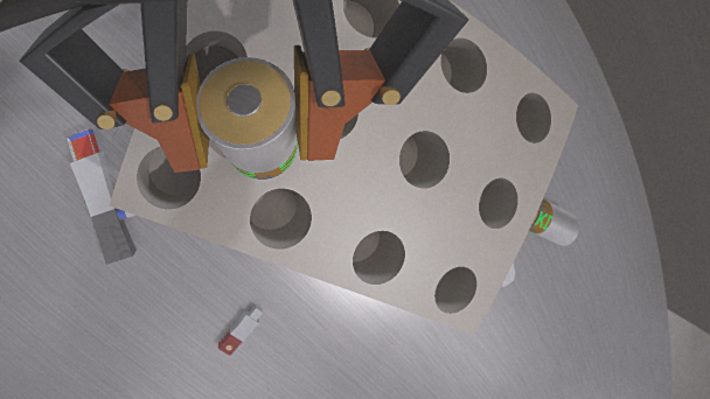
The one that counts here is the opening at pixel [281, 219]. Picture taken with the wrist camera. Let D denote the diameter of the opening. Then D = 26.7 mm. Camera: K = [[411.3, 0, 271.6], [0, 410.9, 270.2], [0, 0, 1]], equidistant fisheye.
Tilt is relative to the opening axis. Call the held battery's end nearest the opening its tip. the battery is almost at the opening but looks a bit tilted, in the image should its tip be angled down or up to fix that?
its tip should be angled up.
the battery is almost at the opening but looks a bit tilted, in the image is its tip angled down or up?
its tip is angled down.
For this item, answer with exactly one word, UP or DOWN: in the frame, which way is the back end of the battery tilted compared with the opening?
UP
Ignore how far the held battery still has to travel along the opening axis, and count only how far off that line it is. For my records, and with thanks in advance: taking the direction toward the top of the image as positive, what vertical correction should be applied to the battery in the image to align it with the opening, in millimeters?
-32.0 mm
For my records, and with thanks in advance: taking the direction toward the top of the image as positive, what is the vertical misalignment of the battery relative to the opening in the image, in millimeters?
+32.0 mm
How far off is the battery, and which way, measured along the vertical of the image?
32.0 mm toward the top
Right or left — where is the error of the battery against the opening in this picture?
Left
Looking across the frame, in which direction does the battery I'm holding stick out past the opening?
To the left.
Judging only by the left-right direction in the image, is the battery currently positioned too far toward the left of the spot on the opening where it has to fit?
Yes
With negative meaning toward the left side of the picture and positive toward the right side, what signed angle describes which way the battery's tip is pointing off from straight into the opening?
+11°
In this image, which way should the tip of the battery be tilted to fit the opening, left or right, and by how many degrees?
Left, 11 degrees
